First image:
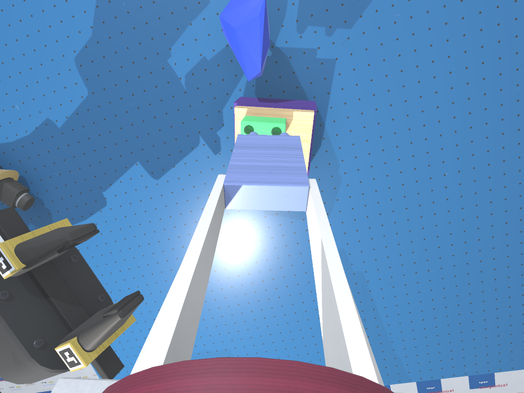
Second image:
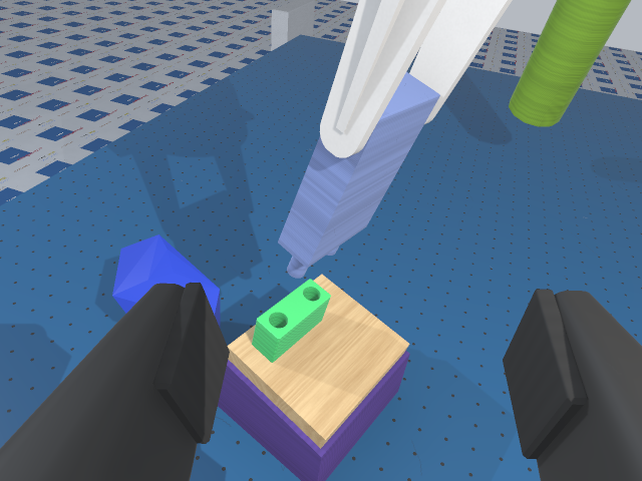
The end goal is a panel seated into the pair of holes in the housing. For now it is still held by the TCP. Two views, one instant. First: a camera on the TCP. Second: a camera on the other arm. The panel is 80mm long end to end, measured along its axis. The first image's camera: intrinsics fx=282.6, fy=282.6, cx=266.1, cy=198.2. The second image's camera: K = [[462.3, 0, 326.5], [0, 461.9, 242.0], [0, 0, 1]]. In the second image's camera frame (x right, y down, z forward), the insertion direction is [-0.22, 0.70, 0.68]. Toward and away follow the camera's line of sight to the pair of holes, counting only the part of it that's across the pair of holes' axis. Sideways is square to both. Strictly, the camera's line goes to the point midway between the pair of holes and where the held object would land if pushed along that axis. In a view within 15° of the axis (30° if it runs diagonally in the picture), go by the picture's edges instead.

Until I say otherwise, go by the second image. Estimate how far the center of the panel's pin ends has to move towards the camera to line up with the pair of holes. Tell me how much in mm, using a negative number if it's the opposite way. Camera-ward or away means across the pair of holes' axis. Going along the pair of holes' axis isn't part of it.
7.7
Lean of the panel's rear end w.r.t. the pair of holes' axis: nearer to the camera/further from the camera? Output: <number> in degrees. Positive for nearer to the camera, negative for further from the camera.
-2
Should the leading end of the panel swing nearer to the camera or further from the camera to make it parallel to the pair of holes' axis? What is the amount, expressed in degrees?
further, 2°
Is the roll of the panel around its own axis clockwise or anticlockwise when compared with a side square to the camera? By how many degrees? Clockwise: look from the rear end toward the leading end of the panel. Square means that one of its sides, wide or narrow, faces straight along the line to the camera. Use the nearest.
clockwise, 21°
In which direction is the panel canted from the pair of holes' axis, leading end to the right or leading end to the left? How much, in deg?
left, 7°
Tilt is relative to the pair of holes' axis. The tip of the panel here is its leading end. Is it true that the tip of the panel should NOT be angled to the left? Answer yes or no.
yes
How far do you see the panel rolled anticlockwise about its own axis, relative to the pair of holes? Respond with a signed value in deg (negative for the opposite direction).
1
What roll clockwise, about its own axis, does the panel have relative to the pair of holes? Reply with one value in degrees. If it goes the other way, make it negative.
-1
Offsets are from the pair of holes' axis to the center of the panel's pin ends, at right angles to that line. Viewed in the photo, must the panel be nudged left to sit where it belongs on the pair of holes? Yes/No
Yes
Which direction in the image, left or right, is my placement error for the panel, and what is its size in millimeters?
Right, 1.1 mm
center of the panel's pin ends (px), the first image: (269, 136)
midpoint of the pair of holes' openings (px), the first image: (262, 131)
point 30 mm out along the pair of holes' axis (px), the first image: (257, 142)
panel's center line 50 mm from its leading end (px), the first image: (267, 169)
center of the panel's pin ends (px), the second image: (312, 260)
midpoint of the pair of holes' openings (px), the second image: (295, 306)
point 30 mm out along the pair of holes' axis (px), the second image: (309, 261)
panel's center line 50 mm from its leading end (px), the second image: (357, 168)
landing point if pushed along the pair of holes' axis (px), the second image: (301, 294)
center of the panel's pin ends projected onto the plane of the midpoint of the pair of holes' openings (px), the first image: (271, 128)
